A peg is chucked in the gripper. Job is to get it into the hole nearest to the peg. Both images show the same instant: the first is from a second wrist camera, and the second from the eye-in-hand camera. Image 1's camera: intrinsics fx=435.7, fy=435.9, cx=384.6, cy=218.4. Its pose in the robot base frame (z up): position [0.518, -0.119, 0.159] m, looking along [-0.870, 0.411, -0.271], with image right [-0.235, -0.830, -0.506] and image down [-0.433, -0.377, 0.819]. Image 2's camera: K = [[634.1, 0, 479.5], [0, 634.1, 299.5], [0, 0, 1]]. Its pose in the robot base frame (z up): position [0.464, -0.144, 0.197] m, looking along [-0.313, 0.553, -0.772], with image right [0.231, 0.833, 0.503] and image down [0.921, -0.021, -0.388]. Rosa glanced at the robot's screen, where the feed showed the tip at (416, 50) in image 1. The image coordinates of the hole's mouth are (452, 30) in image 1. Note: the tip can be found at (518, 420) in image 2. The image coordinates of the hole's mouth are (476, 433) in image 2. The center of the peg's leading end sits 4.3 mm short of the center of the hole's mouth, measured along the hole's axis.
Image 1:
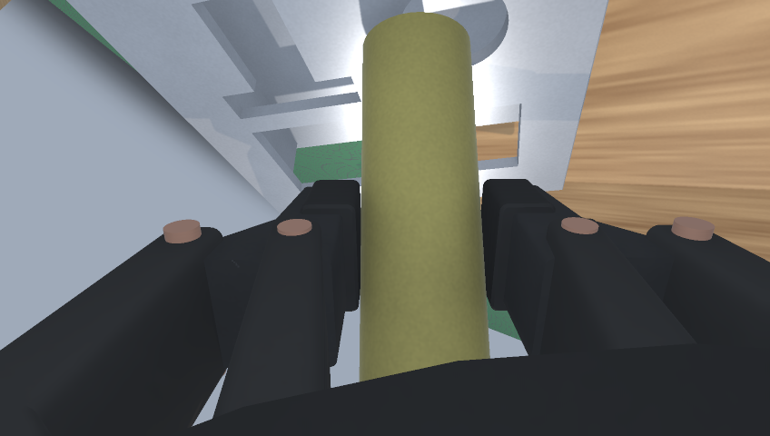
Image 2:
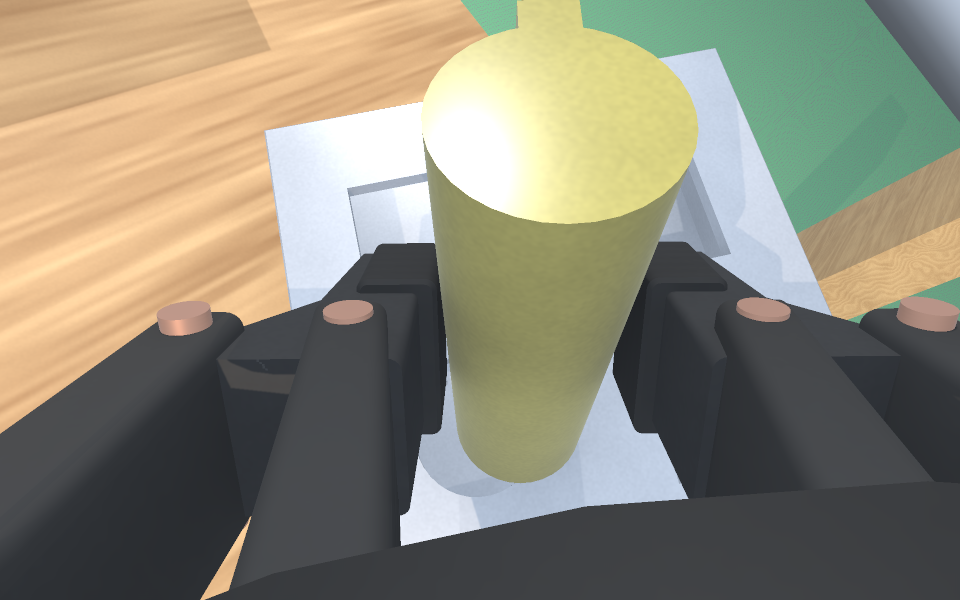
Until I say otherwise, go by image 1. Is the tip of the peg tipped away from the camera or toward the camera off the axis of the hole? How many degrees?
Toward, 11 deg

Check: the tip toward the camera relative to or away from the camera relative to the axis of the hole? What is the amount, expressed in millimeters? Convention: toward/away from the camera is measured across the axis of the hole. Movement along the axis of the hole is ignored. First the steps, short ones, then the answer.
Tip at (416, 50), hole at (452, 30)
Gap along the axis ≈ 4.3 mm
Pushed straight in, it lands at (416, 36)
Its miss has a component of 3.1 px away from the camera
Scale that way ≈ 3.67 px/mm
Offset = 3.1 / 3.67 = 0.8 mm
Answer: Away, 0.8 mm

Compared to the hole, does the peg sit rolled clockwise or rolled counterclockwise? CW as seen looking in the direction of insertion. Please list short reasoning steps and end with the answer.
Across its tip, its midline runs from (363, 50) to (469, 49)
Matched to the hole, that would run from (365, 57) to (469, 41)
So it's rolled about 13° clockwise
Answer: Clockwise
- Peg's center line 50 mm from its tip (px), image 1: (421, 276)
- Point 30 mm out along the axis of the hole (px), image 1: (458, 141)
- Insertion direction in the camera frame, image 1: [0.03, -0.90, 0.44]
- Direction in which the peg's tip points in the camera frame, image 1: [0.00, -0.97, 0.26]
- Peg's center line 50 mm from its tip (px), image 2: (536, 282)
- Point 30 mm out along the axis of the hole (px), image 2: (479, 407)
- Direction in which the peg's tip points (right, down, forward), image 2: [0.01, 0.51, 0.86]
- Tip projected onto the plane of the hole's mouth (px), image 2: (516, 424)

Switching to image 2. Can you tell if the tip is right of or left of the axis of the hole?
Right

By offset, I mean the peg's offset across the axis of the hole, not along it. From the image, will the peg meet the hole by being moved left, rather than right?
Yes
